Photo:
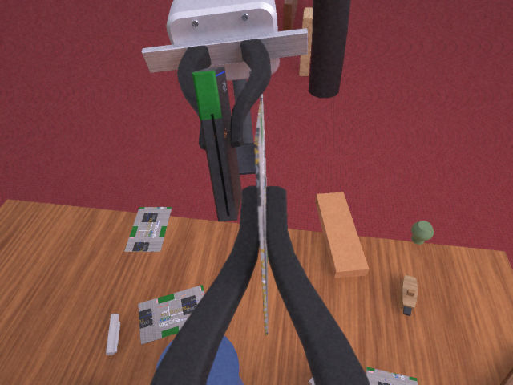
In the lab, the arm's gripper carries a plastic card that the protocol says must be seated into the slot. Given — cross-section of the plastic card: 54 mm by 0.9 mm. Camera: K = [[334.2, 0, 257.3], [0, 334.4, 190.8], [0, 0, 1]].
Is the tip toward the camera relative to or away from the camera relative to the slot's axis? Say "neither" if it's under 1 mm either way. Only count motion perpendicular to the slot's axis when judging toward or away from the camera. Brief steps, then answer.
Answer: Tip at [264, 152], slot at [220, 168]
Gap along the axis ≈ 4.6 mm
Pushed straight in, it lands at [264, 149]
Its miss has a component of 27.8 px toward the camera
Scale that way ≈ 1.91 px/mm
Offset = 27.8 / 1.91 = 14.6 mm
Answer: Toward
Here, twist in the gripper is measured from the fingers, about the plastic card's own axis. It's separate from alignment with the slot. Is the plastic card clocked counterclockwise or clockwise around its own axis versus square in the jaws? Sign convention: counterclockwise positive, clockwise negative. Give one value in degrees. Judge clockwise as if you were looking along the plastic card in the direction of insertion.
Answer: +3
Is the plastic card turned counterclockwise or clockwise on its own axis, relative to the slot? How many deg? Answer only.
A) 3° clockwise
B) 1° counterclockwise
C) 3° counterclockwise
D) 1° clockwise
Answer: A
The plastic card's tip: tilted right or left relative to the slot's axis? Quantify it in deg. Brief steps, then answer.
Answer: Tip at [264, 152]
50 mm back along its center line: [263, 193]
If it were straight, that would be at [263, 193]
The difference has a component of 0.1 px left
At about 2.91 px/mm, that's 0.1 / 2.91 = 0.0 mm
Its rear end leans asin(0.0 / 50) = 0° that way
Answer: 0°
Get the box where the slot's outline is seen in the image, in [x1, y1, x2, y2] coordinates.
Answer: [211, 116, 229, 214]
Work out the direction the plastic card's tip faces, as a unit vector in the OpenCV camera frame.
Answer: [0.02, -0.39, 0.92]
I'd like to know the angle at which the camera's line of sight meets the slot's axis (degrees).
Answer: 20
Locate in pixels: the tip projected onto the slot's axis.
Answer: [219, 171]
